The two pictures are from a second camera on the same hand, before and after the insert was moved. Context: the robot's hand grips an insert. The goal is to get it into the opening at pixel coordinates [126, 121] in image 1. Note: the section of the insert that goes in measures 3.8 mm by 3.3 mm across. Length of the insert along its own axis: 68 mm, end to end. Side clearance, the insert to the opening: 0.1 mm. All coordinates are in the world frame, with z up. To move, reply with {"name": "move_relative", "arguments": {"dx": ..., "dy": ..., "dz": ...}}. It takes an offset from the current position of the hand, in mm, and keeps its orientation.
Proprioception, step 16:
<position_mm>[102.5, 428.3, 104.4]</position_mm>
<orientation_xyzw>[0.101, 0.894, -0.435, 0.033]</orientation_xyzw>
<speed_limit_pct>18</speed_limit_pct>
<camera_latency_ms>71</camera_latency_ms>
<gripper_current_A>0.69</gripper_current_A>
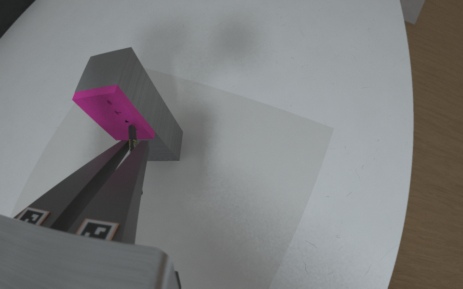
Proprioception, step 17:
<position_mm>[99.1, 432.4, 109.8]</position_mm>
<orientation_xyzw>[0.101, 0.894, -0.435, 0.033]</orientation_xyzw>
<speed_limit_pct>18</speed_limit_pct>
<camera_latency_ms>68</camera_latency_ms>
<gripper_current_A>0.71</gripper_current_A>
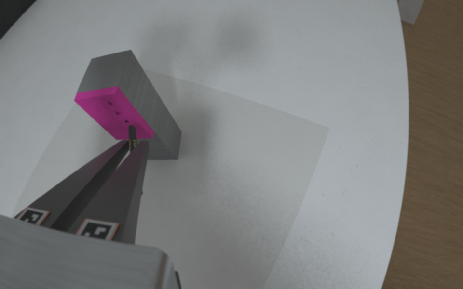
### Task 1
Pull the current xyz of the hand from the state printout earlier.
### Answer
[99.1, 432.4, 109.8]
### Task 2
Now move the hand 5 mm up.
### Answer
{"name": "move_relative", "arguments": {"dx": 0.0, "dy": 0.0, "dz": 5.0}}
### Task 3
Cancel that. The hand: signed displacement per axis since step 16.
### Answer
[-3.4, 4.1, 5.4]
